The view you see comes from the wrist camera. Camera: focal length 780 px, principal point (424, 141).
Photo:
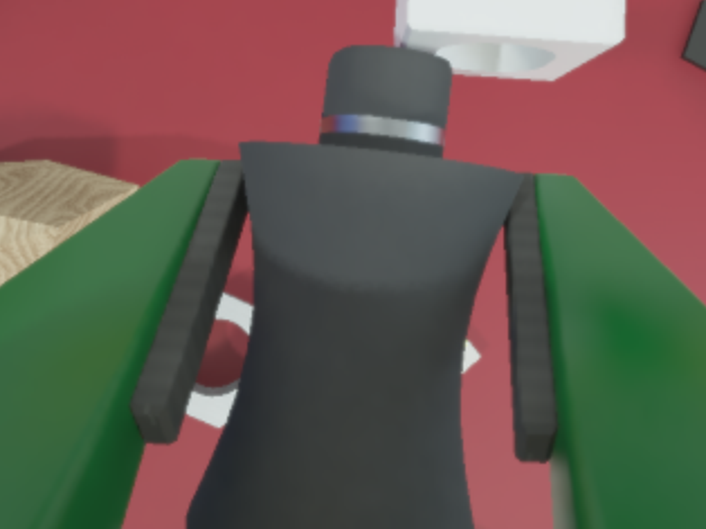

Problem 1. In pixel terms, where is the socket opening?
(492, 58)
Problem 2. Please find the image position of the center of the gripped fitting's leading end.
(390, 60)
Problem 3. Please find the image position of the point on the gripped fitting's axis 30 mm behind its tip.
(346, 411)
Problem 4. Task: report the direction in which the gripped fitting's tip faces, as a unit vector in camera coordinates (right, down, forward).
[0.12, -0.99, 0.08]
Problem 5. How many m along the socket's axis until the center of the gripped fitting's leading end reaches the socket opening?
0.0005 m
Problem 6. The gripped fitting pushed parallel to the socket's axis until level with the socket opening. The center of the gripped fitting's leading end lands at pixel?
(390, 54)
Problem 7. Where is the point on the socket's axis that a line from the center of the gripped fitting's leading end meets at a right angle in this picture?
(492, 64)
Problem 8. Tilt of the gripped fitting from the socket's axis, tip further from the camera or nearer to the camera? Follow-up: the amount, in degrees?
Further, 1°
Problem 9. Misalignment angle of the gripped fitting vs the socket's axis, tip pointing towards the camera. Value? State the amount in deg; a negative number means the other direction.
-1
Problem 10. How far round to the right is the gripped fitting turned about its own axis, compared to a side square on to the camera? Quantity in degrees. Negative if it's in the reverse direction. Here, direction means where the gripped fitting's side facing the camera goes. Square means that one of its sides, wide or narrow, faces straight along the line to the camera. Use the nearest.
17
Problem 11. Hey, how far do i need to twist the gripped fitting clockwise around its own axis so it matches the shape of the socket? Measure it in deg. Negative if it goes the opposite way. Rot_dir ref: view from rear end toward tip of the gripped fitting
-15
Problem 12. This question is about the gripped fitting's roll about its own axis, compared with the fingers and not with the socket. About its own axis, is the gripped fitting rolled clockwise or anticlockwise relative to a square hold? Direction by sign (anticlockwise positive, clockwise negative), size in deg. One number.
-22
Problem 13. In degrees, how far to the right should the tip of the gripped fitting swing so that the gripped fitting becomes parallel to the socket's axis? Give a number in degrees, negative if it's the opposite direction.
-4
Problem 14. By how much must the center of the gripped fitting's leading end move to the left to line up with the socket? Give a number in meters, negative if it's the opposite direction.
-0.0088
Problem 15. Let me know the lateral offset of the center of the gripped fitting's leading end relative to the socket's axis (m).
0.0088 m
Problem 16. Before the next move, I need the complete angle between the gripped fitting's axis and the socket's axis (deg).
4°
